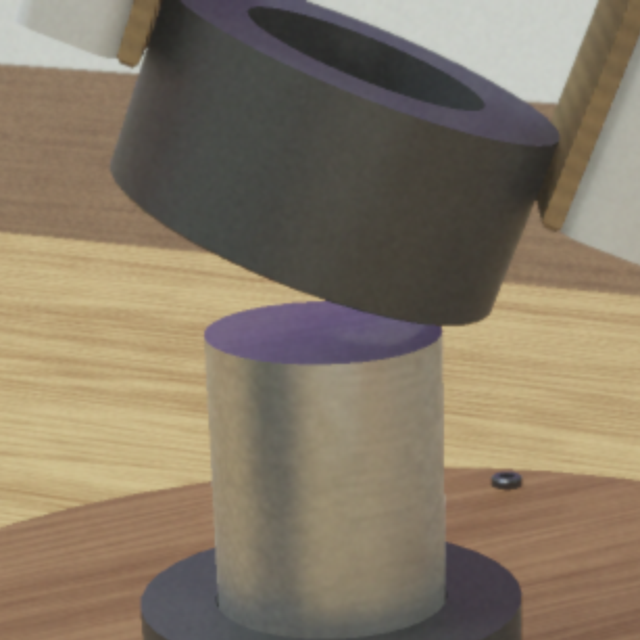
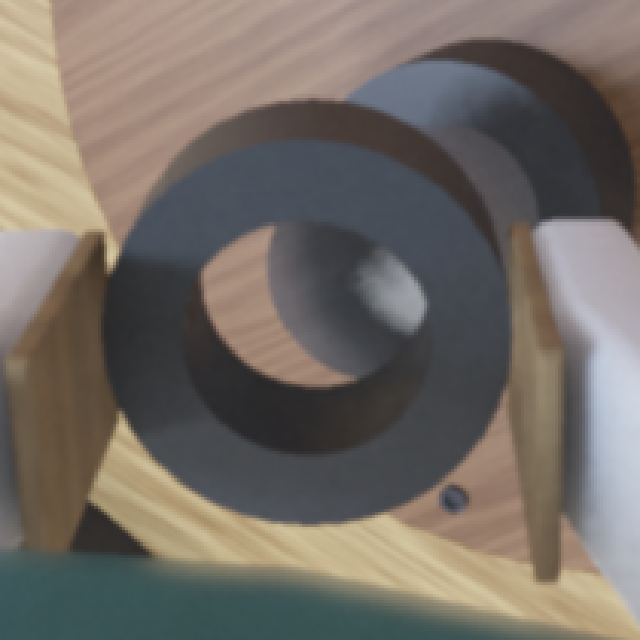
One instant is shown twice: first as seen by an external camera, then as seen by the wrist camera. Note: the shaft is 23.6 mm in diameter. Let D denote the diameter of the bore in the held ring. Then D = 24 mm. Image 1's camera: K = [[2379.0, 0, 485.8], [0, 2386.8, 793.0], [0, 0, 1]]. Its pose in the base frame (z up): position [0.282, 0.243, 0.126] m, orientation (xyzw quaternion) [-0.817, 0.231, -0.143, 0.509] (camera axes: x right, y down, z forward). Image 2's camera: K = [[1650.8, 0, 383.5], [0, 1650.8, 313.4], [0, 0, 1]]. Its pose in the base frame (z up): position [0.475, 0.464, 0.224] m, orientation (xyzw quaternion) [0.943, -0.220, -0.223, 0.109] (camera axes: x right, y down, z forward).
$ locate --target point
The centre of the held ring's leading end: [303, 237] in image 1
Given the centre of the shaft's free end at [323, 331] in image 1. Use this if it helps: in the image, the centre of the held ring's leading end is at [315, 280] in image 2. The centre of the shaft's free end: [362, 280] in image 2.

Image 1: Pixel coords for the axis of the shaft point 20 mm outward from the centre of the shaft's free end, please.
[317, 123]

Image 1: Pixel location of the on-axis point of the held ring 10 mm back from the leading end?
[338, 140]

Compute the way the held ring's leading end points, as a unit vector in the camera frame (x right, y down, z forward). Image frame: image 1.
[-0.37, 0.84, 0.41]

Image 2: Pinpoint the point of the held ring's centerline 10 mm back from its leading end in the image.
[311, 312]

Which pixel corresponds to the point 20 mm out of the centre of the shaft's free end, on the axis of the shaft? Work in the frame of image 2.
[286, 337]

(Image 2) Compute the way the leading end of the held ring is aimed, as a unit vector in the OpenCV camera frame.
[0.01, -0.34, 0.94]

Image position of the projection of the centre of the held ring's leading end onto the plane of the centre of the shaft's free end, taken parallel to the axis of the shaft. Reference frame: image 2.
[347, 258]

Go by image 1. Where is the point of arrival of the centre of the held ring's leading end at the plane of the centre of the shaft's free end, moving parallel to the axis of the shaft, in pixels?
[306, 325]

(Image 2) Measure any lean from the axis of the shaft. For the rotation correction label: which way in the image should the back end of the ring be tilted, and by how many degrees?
Left, 21°

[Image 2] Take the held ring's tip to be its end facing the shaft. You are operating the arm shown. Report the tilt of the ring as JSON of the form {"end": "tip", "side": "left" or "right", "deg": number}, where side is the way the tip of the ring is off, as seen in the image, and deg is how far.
{"end": "tip", "side": "left", "deg": 21}

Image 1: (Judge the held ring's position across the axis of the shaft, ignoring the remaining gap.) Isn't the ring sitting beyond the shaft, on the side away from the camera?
Yes
